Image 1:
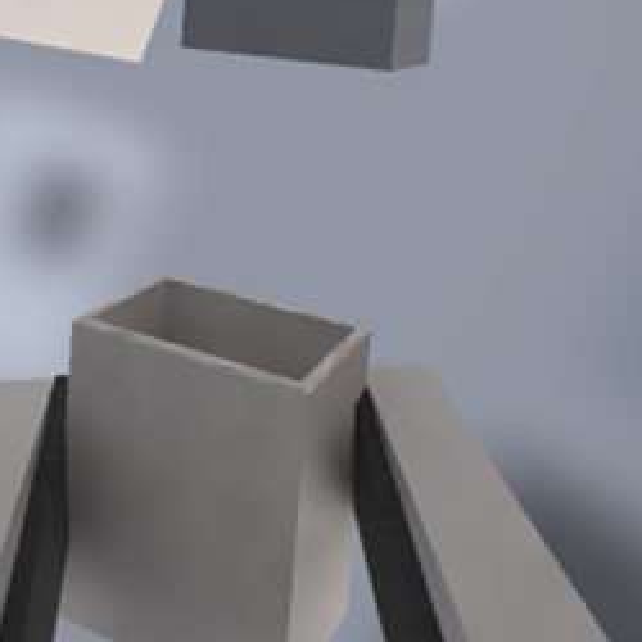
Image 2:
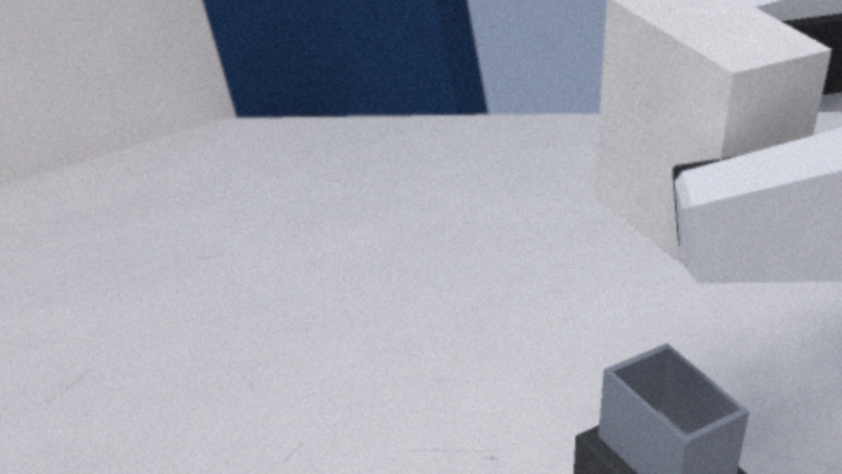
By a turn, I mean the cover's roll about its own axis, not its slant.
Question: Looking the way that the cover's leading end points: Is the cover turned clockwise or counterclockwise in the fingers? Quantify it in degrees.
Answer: Counterclockwise, 29 degrees
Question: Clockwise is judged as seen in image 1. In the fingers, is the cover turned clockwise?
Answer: Yes
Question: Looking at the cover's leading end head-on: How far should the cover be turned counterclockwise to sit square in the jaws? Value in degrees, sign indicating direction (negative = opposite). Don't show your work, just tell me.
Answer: 29
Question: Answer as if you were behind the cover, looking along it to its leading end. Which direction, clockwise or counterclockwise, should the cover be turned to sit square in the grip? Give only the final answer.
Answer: Clockwise
